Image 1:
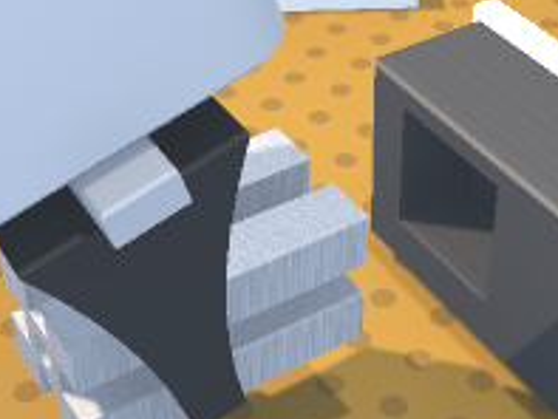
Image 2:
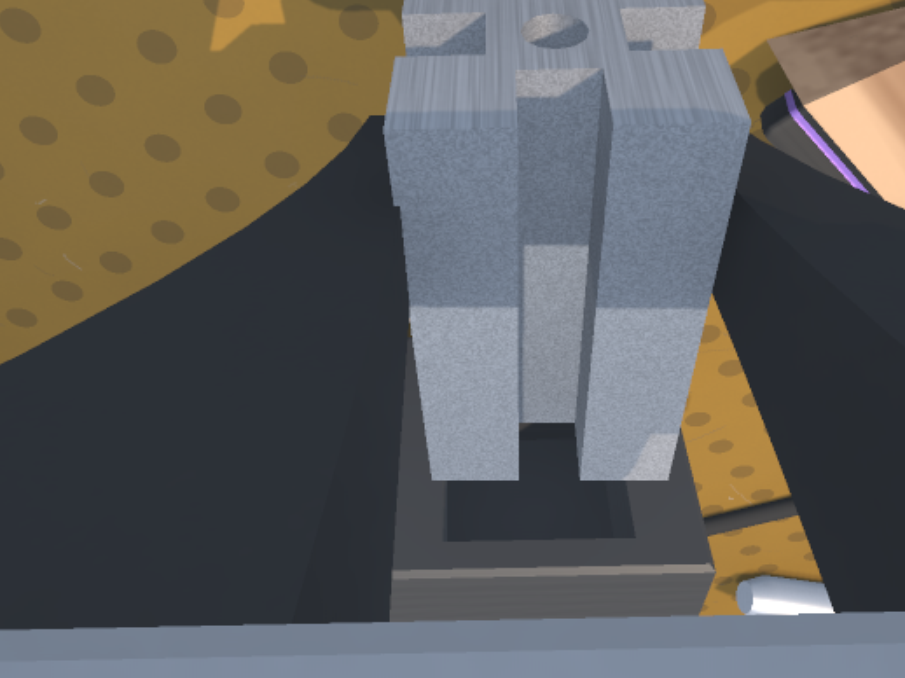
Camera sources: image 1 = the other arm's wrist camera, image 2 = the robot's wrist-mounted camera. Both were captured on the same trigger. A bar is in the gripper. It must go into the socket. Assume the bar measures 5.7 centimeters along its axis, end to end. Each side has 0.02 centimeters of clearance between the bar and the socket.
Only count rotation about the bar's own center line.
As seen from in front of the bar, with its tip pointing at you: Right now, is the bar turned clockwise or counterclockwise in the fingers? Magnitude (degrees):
2° counterclockwise
